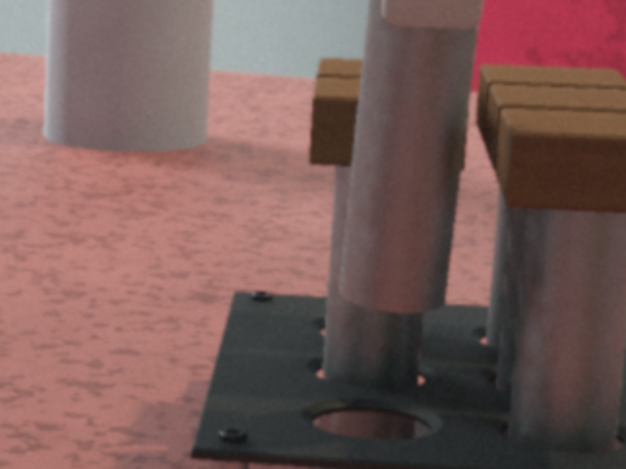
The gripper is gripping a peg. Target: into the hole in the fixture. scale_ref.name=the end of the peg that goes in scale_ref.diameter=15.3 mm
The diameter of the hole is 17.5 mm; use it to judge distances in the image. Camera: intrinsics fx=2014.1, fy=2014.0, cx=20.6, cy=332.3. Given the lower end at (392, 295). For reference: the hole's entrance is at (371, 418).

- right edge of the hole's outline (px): (431, 422)
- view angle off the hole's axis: 73.5°
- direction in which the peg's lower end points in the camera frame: [-0.04, 0.94, 0.33]
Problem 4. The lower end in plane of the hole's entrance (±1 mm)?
no
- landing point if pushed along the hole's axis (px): (383, 420)
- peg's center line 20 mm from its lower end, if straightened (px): (401, 159)
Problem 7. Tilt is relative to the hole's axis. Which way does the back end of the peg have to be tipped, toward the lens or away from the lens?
Away from the lens
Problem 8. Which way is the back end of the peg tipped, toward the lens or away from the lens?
Toward the lens
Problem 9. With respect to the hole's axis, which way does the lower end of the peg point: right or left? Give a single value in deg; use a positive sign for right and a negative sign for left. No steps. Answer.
-2.2
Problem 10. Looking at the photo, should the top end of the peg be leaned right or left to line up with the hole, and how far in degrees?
Left, 2.2°
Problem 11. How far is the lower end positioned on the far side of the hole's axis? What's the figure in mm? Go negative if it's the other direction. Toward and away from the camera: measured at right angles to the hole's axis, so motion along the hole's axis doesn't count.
-0.8
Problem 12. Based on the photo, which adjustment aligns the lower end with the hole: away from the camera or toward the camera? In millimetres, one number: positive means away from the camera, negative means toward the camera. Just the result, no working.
+0.8
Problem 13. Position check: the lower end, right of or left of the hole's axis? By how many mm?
1.7 mm right
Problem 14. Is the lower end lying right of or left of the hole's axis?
right
